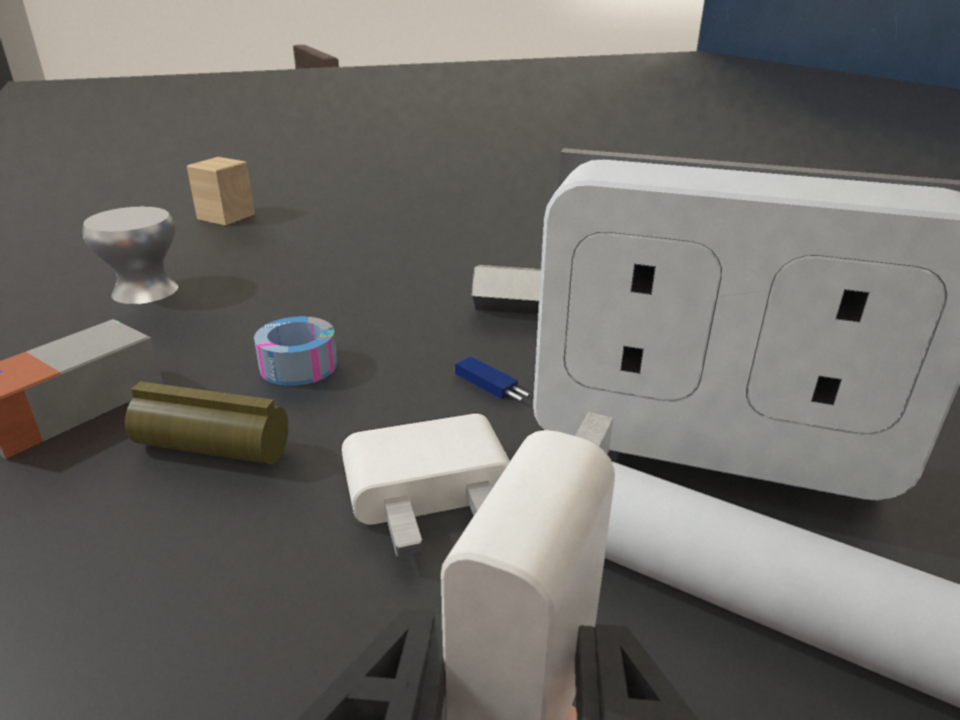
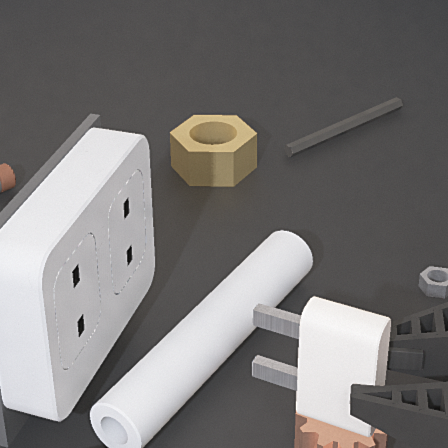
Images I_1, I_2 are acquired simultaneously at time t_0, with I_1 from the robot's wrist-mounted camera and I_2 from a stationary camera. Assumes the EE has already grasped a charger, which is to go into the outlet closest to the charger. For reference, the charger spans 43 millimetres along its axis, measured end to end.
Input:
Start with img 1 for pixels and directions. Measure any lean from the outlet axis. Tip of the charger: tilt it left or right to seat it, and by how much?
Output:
Left by 7°
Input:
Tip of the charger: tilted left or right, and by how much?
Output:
Right by 7°
